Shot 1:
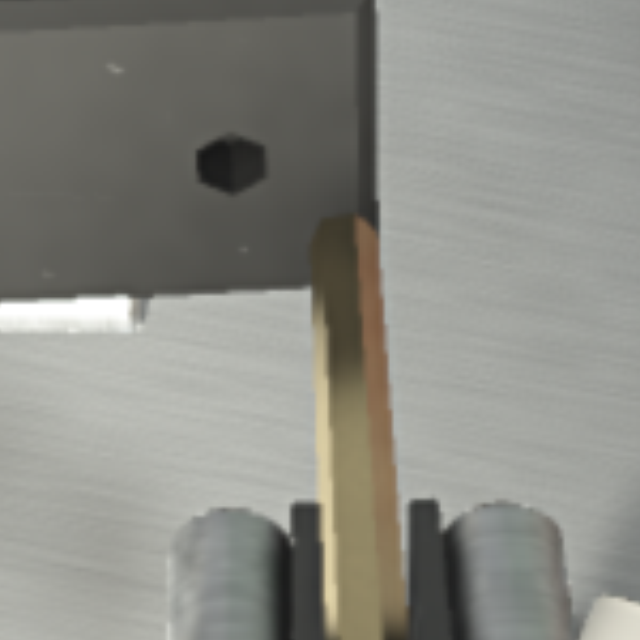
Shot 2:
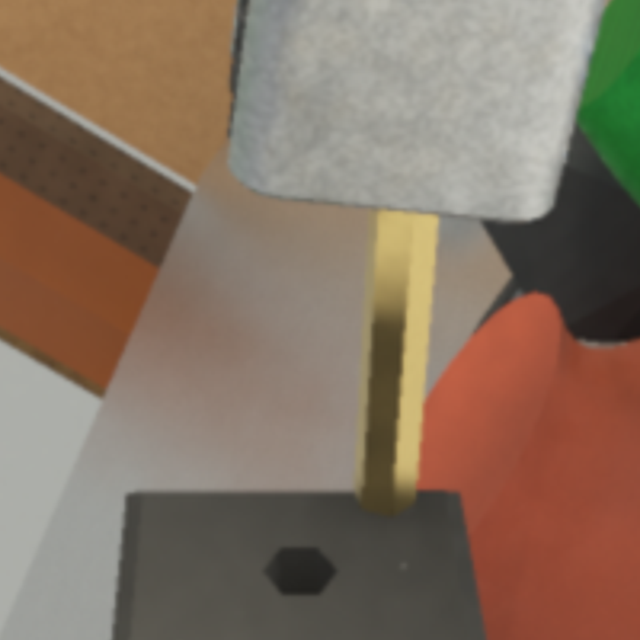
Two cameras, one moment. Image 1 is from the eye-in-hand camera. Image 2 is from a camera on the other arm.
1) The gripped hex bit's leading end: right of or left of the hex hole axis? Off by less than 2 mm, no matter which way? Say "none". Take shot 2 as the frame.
Right

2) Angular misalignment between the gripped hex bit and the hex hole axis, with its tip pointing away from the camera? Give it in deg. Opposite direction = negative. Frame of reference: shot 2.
2

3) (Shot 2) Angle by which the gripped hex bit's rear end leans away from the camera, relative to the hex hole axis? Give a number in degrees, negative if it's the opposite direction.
-2

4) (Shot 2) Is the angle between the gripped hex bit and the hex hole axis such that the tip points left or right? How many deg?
1° left

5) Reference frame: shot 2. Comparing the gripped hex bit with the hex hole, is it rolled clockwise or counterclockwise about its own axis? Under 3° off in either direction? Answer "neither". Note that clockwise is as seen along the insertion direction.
Clockwise

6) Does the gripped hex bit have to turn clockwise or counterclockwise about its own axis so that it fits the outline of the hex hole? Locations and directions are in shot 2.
Counterclockwise

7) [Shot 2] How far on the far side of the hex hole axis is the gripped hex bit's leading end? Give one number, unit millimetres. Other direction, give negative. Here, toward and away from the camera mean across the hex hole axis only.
8.0
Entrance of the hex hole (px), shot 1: (231, 164)
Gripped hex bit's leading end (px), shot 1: (343, 235)
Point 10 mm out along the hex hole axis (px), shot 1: (236, 263)
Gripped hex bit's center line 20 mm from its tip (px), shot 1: (355, 457)
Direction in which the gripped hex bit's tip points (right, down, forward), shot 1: [0.01, -0.50, 0.86]
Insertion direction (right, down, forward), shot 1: [-0.03, -0.48, 0.88]
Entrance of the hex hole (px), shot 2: (300, 570)
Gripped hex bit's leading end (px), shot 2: (383, 497)
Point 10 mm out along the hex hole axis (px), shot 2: (300, 462)
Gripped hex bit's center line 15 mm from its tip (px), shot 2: (394, 341)
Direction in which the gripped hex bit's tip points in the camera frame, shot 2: [0.01, 0.87, 0.50]
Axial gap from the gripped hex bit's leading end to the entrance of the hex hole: 0.2 mm
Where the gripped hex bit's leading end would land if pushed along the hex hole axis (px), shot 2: (383, 500)
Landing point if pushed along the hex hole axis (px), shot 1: (343, 233)

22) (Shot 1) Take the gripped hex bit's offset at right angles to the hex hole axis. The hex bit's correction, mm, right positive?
-7.3 mm

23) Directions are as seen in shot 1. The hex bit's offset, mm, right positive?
7.3 mm
